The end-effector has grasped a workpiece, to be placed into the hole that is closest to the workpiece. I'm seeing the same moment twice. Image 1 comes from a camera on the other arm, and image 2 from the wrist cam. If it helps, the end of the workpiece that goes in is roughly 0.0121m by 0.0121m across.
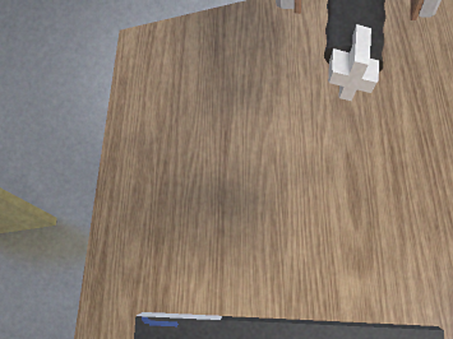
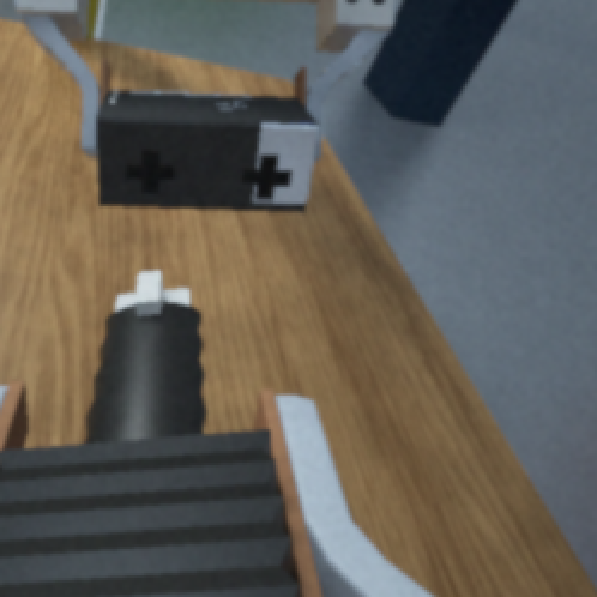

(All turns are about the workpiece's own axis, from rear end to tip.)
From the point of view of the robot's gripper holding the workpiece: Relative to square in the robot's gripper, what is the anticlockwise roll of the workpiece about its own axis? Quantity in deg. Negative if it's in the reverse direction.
10.6
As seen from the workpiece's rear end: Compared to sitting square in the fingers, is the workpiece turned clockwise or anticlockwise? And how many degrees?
10.6 deg anticlockwise
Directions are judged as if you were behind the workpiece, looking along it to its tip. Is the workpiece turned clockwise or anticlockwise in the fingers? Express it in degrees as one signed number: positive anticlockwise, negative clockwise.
10.6
